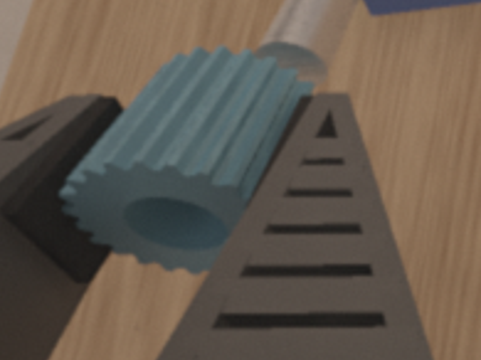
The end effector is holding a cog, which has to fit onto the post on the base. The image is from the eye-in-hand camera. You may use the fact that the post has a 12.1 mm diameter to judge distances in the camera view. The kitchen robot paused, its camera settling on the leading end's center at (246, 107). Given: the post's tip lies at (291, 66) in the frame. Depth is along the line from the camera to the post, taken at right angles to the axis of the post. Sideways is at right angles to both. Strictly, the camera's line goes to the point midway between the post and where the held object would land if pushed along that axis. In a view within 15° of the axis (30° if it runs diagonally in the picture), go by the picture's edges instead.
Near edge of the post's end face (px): (302, 46)
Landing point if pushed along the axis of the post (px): (268, 65)

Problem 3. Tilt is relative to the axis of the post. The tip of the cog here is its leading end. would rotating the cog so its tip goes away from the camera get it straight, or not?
no

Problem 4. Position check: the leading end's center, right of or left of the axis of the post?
Left

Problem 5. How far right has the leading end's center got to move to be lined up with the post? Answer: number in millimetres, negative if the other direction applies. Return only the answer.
3
